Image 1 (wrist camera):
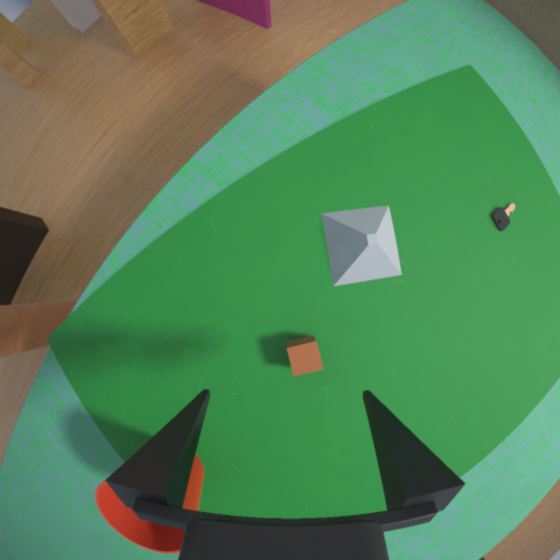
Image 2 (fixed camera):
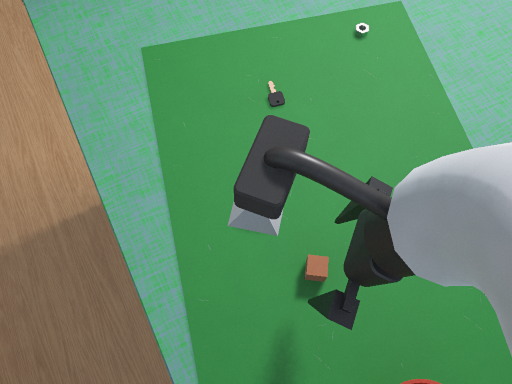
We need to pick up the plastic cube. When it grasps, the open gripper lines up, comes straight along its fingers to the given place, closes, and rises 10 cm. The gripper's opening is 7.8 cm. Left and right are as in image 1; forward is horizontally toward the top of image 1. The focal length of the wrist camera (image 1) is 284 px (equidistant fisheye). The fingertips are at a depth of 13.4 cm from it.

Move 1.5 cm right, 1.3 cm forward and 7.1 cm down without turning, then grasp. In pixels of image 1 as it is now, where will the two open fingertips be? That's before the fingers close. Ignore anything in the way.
(254, 341) and (359, 340)

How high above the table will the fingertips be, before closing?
1.6 cm

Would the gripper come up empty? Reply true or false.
false

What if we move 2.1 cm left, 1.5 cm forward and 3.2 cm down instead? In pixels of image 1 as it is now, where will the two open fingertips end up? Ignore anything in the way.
(190, 348) and (317, 351)

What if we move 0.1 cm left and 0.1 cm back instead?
(208, 394) and (360, 395)

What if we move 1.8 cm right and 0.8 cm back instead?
(244, 407) and (393, 403)

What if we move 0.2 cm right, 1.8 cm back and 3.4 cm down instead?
(227, 398) and (350, 398)
